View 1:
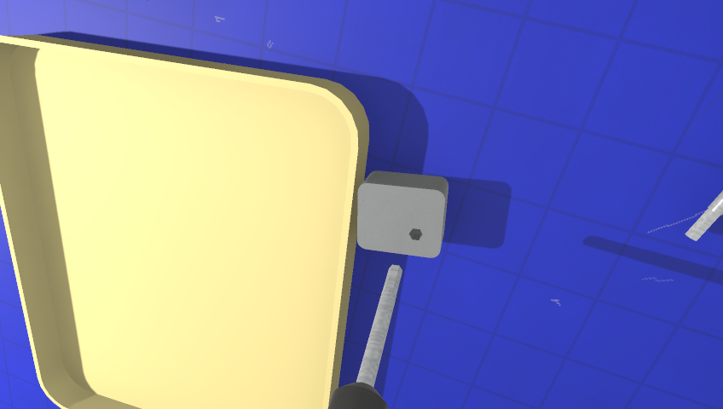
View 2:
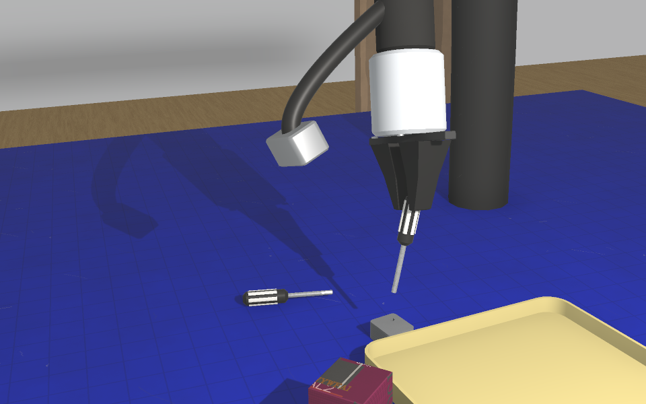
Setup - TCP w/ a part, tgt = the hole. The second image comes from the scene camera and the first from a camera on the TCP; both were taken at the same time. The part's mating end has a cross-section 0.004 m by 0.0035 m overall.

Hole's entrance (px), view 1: (415, 234)
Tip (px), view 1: (395, 269)
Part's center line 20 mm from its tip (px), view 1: (381, 322)
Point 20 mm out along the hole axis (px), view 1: (406, 261)
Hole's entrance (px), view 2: (391, 319)
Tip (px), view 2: (393, 292)
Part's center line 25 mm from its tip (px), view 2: (400, 262)
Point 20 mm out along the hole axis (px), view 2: (392, 297)
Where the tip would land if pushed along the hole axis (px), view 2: (393, 320)
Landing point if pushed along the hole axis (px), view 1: (409, 233)
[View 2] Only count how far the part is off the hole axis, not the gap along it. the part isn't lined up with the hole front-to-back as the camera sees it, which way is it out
forward, toward the camera
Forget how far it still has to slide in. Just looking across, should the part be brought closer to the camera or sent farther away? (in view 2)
farther away
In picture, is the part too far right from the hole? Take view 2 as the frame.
Yes
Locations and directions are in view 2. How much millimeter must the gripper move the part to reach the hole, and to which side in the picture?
1.4 mm to the left
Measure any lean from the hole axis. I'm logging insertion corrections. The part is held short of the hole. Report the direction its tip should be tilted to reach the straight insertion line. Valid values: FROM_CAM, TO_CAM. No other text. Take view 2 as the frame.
FROM_CAM
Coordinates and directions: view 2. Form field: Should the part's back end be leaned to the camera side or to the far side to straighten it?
The back end should be leaned 9° to the camera side.
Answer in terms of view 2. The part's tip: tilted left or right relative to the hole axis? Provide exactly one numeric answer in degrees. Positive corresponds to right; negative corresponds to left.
-11
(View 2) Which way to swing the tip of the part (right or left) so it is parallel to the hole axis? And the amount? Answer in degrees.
11° right
